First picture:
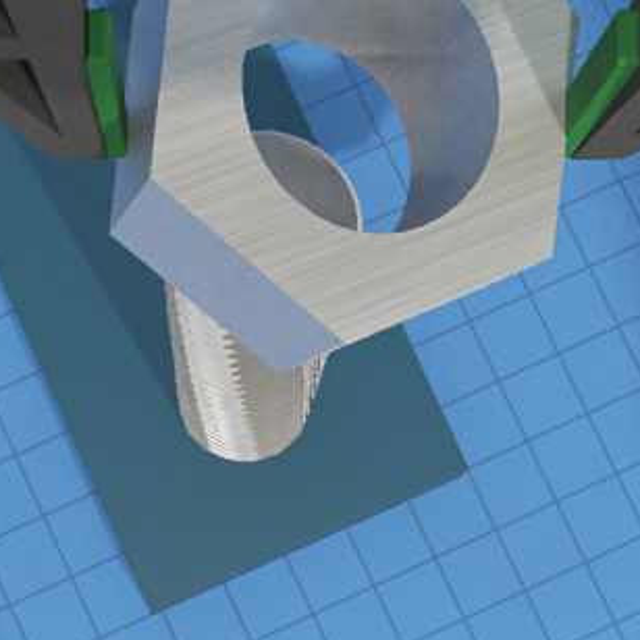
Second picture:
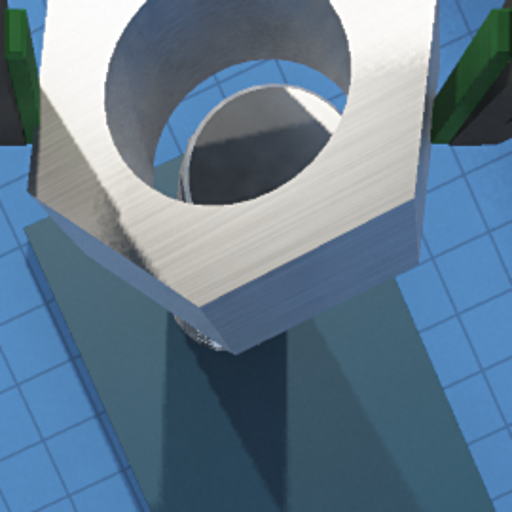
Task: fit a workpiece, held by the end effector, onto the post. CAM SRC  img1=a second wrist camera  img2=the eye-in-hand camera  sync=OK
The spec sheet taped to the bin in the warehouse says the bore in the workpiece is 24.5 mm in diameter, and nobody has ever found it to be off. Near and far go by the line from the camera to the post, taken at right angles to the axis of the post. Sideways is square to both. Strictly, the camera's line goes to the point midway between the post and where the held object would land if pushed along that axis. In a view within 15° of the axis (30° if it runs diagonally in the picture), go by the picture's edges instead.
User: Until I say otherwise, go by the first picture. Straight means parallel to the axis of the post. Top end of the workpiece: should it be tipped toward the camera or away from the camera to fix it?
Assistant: away
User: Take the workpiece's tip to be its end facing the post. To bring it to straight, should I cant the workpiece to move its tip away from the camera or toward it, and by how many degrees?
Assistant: Tip toward the camera, 5°
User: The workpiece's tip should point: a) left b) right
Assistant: b
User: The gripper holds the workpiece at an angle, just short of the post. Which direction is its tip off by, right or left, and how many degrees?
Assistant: Left, 15 degrees
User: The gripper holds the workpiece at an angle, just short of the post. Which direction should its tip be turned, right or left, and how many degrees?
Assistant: Right, 15 degrees
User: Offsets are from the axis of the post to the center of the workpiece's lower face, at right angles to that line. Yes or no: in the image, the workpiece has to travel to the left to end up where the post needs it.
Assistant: Yes
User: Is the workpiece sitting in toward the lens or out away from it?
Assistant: out
